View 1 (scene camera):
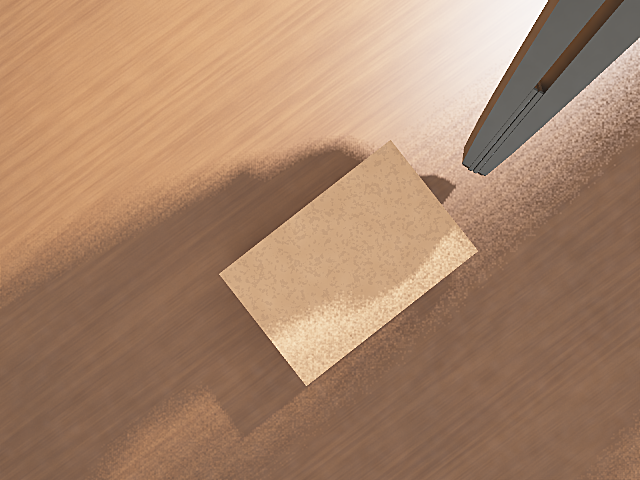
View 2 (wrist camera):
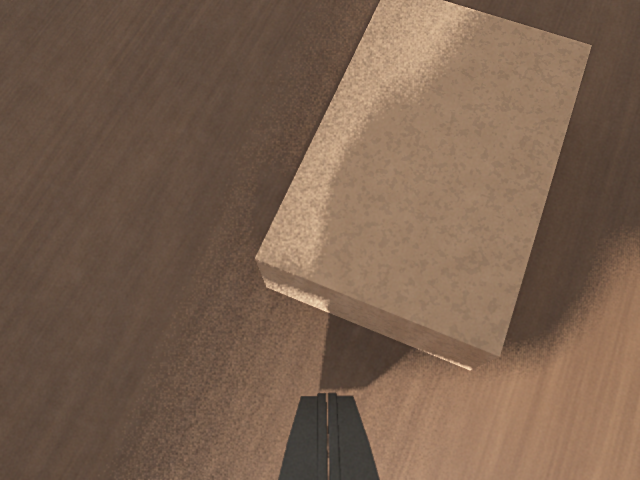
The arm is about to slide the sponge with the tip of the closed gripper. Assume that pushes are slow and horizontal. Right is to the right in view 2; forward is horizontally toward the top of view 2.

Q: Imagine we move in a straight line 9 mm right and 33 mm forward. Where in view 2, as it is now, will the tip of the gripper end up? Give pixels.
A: [361, 282]

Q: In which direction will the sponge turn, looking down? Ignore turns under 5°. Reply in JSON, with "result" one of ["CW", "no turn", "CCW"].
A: {"result": "no turn"}

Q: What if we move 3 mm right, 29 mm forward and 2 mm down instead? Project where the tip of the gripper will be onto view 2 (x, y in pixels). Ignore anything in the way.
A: [338, 298]

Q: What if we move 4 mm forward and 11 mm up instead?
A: [327, 395]

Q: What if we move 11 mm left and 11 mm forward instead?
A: [283, 369]

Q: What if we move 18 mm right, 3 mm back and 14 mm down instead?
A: [397, 430]

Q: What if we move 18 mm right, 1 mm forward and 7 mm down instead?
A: [400, 413]
